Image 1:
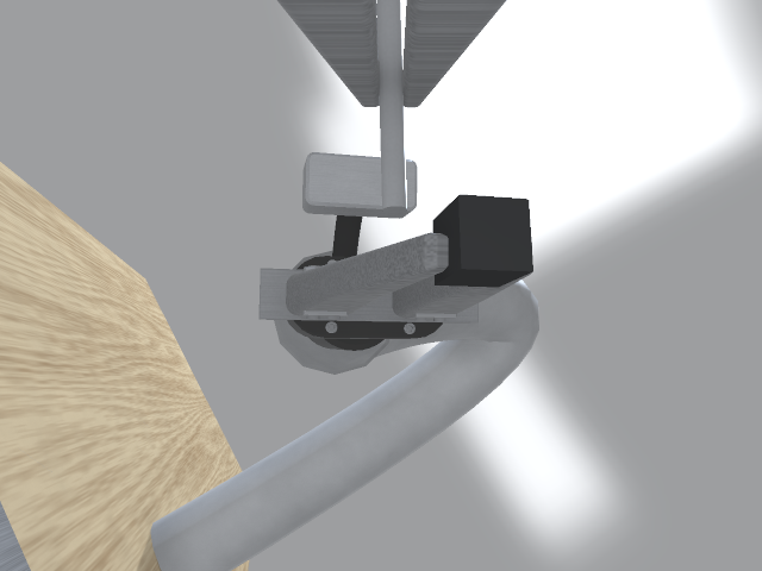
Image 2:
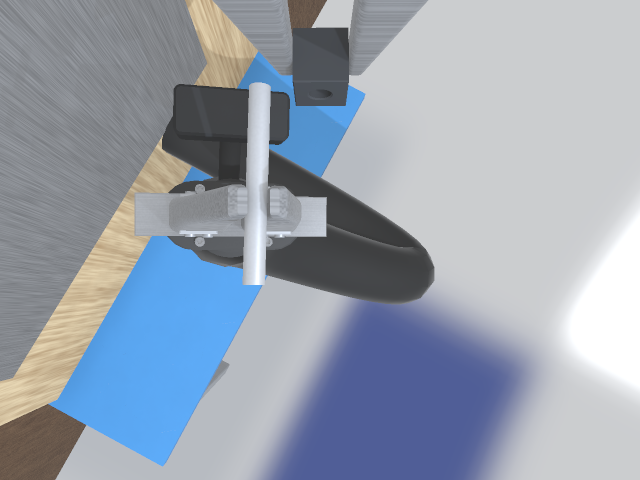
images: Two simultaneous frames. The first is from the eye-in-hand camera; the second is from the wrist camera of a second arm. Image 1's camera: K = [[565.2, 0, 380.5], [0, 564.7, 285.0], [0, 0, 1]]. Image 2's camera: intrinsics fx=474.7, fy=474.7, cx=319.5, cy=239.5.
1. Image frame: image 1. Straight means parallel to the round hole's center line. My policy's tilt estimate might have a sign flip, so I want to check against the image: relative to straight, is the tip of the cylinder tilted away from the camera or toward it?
The tip is tilted away from the camera.
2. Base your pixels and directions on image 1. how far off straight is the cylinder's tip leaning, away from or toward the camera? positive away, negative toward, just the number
+2.0°
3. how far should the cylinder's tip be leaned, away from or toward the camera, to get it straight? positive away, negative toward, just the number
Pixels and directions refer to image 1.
-2.0°
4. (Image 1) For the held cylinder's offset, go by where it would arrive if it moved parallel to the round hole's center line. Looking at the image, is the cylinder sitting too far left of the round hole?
Yes
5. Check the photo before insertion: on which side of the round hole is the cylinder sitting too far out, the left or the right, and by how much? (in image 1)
The left, 18.9 mm
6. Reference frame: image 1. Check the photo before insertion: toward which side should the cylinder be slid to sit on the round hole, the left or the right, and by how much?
The right, 18.9 mm
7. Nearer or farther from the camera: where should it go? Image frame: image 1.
nearer
